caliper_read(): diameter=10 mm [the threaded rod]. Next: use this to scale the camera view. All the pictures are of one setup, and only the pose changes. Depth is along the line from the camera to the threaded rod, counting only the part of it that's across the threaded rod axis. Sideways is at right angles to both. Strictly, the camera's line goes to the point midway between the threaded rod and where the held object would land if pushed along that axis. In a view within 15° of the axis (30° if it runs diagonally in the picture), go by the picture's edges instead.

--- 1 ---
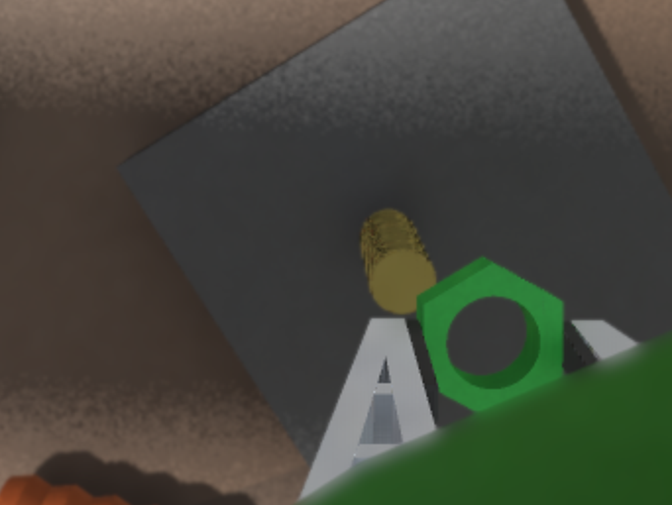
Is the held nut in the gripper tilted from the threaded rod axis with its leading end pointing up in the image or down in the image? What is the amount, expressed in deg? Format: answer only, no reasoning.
6° down
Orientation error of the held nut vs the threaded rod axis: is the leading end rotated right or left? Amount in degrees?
1° left

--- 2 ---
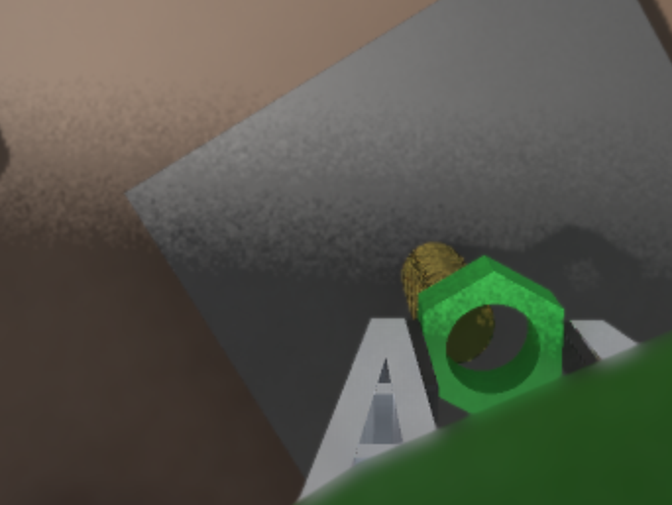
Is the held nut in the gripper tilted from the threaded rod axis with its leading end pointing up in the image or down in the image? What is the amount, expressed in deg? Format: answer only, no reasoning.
4° up
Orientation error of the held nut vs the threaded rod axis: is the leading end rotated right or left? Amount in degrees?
1° left

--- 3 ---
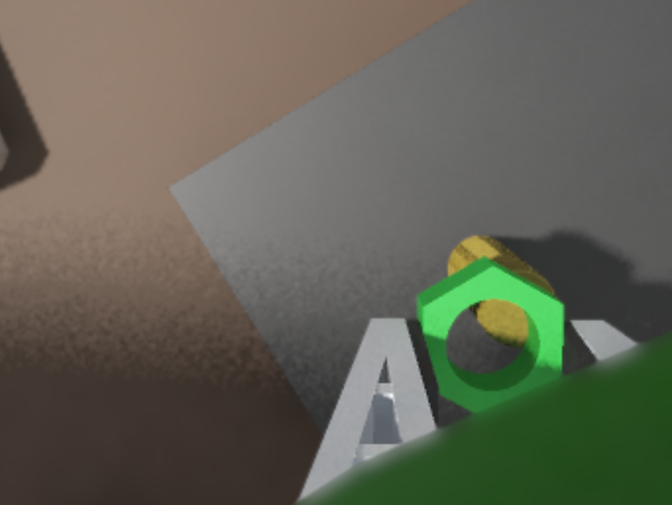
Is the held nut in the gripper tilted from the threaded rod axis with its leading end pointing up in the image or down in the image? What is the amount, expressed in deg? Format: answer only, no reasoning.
1° up
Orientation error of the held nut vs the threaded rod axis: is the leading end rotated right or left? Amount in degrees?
0°

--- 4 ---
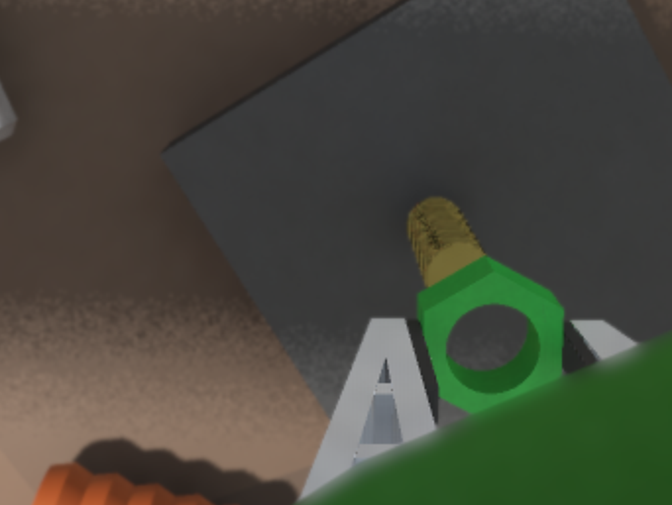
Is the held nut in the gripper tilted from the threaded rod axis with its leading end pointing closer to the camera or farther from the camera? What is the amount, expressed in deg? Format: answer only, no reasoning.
0°
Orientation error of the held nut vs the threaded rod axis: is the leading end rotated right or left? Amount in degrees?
0°

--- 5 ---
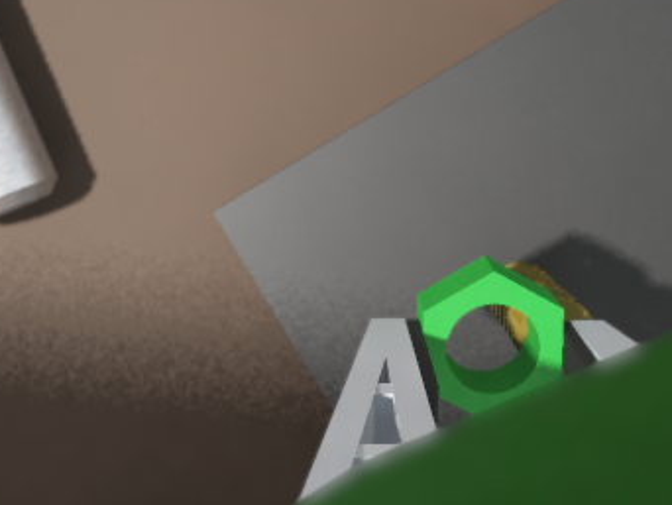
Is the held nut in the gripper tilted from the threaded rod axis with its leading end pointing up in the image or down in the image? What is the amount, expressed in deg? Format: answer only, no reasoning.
6° up
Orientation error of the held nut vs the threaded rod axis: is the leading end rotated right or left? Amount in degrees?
2° left

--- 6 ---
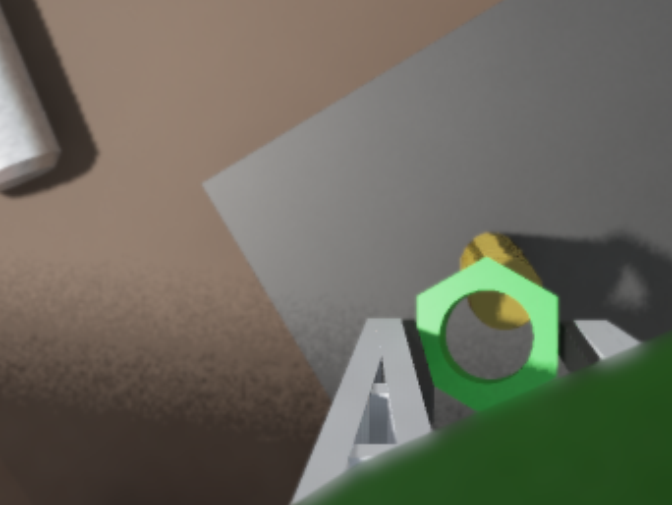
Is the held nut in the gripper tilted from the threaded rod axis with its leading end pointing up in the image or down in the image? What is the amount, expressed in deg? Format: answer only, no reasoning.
8° down
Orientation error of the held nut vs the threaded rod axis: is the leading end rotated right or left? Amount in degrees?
6° right

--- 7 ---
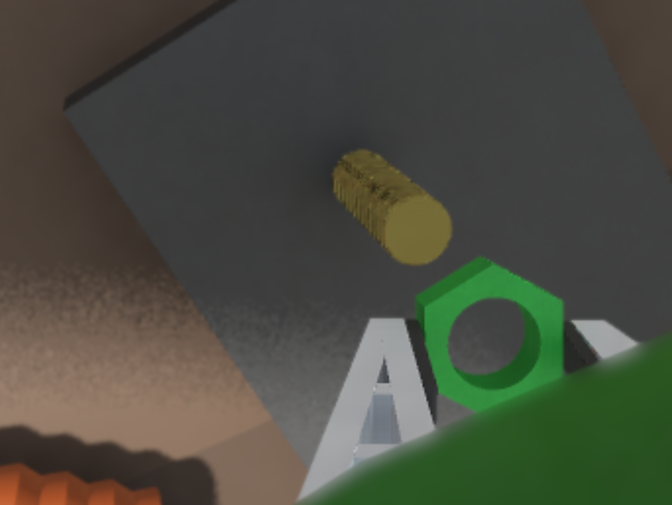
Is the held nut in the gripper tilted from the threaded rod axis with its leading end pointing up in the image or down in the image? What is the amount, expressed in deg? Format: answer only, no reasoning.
8° down
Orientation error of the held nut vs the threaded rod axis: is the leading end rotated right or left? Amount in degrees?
7° right

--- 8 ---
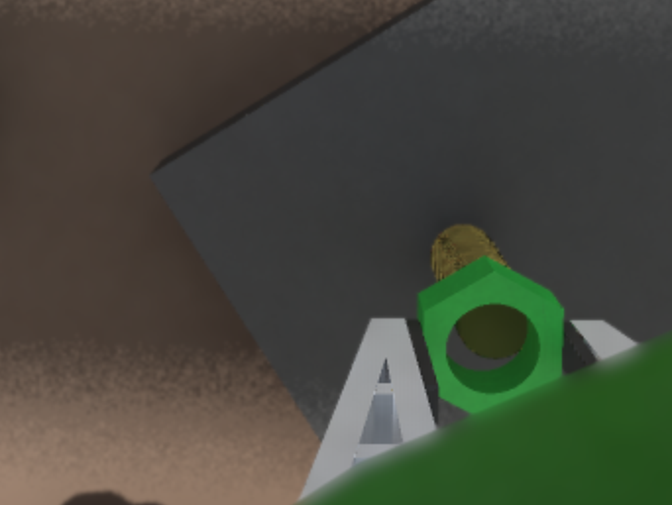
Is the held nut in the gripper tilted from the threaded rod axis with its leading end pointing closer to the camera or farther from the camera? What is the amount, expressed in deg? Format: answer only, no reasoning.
0°
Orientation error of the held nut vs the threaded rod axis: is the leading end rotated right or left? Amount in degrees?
0°
